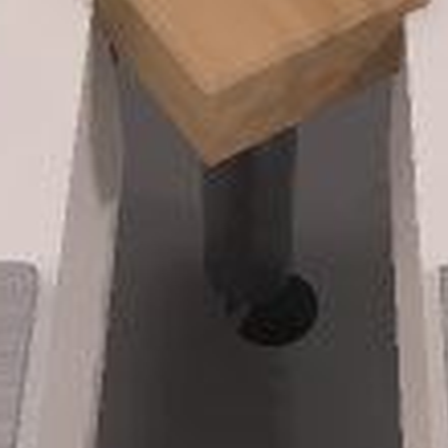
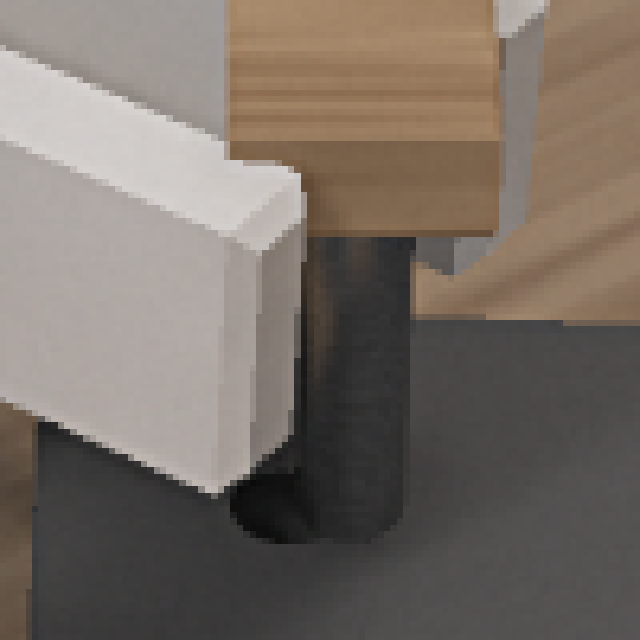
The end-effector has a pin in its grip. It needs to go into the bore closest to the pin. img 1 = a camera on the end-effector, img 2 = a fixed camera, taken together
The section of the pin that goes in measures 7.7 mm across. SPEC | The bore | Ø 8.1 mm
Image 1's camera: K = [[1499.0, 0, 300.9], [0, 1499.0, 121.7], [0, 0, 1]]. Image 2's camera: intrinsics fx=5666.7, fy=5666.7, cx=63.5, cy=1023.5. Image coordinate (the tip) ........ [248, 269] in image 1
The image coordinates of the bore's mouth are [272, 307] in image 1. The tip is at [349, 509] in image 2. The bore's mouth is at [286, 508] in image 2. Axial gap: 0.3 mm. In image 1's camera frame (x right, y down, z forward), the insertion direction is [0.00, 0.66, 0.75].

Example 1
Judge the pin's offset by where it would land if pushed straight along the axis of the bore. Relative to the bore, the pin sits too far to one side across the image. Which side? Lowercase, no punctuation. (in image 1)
left
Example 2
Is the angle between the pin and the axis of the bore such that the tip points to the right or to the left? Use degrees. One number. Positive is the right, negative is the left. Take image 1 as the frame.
-2
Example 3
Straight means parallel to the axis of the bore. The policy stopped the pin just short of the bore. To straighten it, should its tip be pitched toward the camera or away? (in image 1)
Its tip should be pitched toward the camera.
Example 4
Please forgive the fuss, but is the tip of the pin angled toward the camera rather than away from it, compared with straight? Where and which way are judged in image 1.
No
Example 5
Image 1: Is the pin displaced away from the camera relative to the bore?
Yes
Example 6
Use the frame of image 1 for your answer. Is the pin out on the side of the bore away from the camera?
Yes
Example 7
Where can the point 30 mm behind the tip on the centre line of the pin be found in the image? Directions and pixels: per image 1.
[249, 40]
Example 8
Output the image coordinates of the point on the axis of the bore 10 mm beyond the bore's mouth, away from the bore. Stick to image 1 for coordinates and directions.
[271, 237]
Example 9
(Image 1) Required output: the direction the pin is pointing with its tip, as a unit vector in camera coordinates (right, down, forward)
[-0.03, 0.63, 0.77]
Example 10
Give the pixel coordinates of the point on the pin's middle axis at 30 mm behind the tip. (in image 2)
[359, 162]
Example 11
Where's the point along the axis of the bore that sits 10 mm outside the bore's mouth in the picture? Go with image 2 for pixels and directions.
[295, 396]
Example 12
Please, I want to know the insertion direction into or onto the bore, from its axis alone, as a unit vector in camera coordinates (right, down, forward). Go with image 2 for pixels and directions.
[-0.04, 0.71, 0.70]
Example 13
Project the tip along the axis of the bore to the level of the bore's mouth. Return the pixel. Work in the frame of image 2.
[349, 513]
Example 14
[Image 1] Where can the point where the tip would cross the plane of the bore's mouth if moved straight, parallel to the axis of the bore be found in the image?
[248, 271]
